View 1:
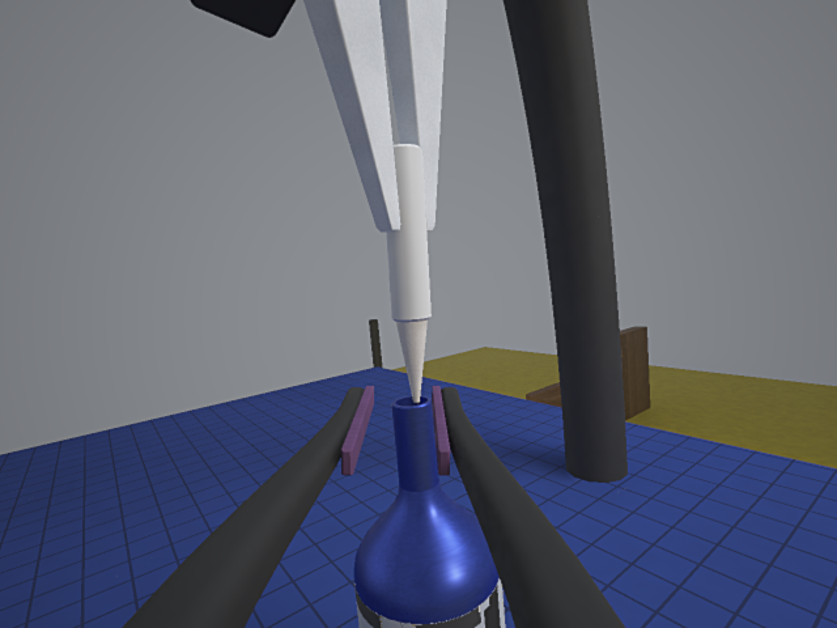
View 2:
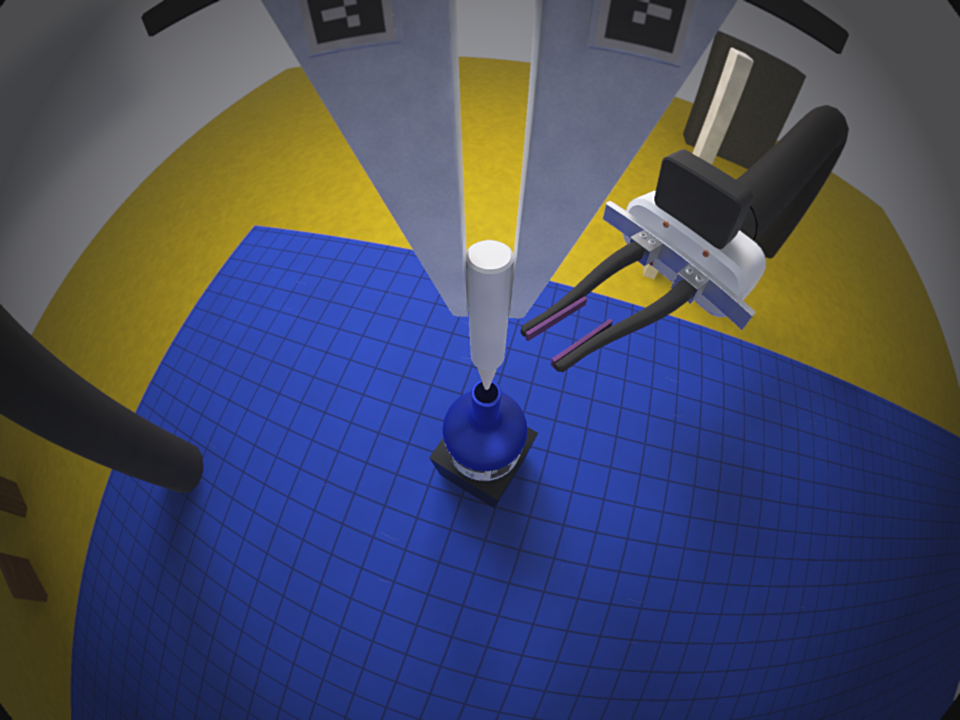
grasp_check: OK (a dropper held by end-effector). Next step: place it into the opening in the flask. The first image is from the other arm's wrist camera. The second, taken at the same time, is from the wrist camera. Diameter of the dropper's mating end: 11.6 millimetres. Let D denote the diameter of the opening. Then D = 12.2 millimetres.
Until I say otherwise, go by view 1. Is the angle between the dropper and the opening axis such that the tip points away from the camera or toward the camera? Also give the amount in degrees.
1.3 deg away

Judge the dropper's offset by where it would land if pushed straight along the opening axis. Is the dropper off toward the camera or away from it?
toward

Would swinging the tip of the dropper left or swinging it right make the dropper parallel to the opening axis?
right

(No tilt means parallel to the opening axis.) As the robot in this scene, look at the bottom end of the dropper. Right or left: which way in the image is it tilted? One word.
left

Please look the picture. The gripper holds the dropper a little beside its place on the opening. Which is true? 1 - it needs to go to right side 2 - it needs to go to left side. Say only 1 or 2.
2
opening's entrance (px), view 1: (411,401)
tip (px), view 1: (416,401)
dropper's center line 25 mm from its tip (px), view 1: (412,334)
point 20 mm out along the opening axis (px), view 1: (406,348)
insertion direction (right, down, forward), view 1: [0.09, 0.99, 0.09]
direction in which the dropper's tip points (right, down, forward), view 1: [0.06, 0.99, 0.12]
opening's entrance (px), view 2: (486,392)
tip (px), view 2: (486,387)
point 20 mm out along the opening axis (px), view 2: (486,375)
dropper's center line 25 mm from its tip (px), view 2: (487,363)
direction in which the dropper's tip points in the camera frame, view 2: [0.01, 0.51, 0.86]
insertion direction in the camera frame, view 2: [0.01, 0.47, 0.88]
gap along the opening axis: 0.2 mm
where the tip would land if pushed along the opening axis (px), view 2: (486,387)
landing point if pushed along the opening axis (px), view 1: (416,402)
